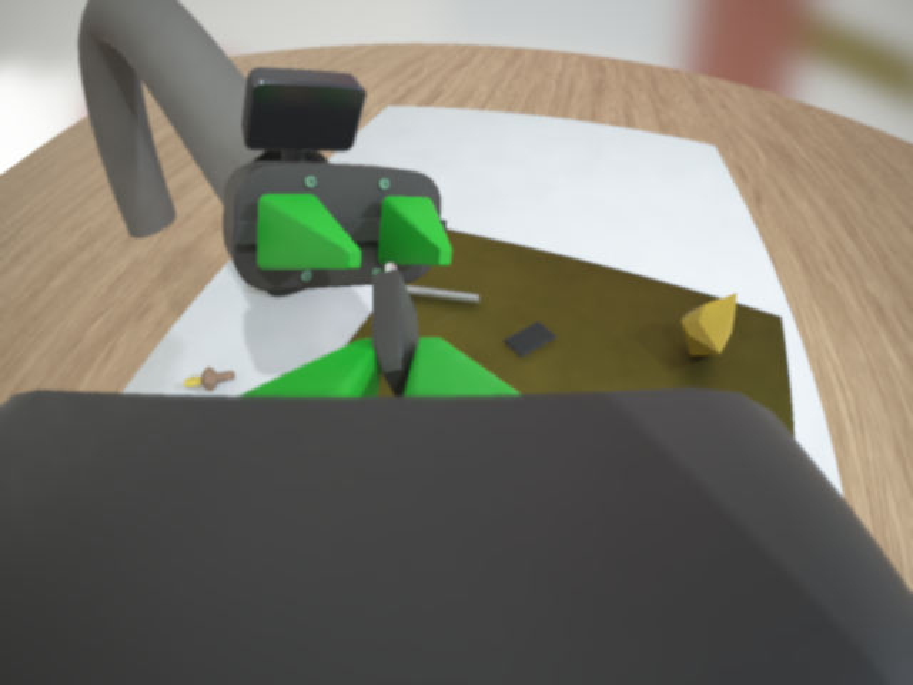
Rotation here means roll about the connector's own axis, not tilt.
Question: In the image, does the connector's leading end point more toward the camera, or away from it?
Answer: Away
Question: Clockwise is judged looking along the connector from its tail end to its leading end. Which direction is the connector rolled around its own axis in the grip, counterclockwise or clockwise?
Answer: Counterclockwise
